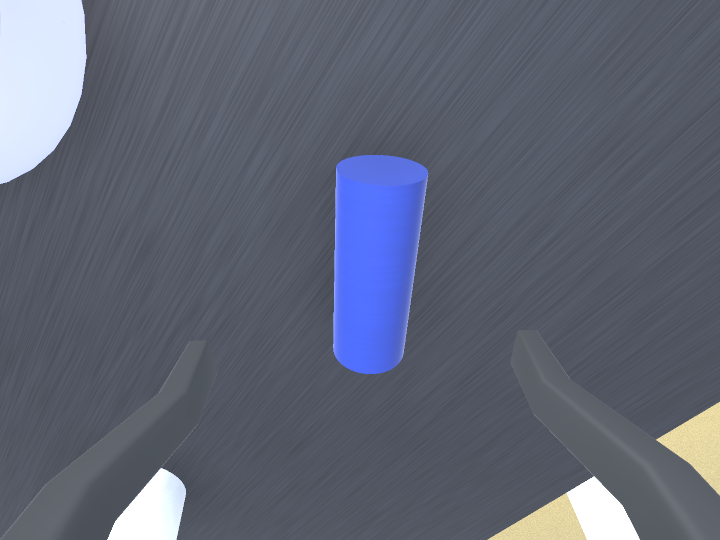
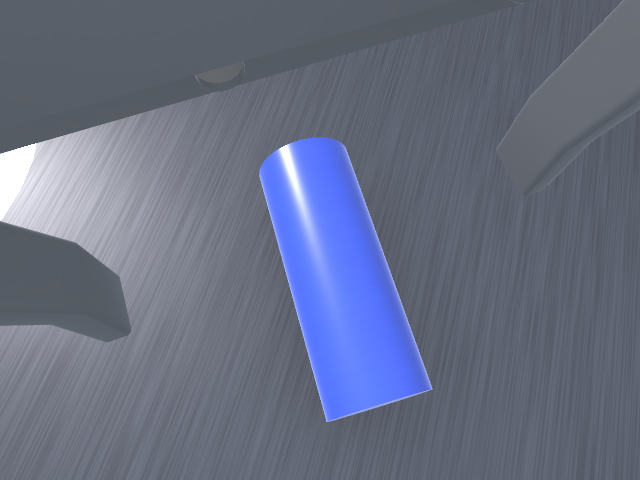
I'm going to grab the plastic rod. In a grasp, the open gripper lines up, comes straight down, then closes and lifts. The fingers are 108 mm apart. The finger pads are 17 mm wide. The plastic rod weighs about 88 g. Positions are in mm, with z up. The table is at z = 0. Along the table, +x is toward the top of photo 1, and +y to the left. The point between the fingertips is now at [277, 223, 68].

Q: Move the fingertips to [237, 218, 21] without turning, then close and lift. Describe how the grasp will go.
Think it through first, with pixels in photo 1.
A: Open fingertips: [263, 348] and [476, 341]
Their height above the table: 21 mm
Way in: clear.
The fingers overlap it by 16 mm from their tips.
Width at the pads: 36 mm
Once gripped, the pads press on it about 5° from head-on.
Weight: about 88 g
Center of mass: [374, 270], 44 mm horizontally from the middle of where it's gripped
The pads can hold that.
Answer: It's held firmly, and lifts cleanly.
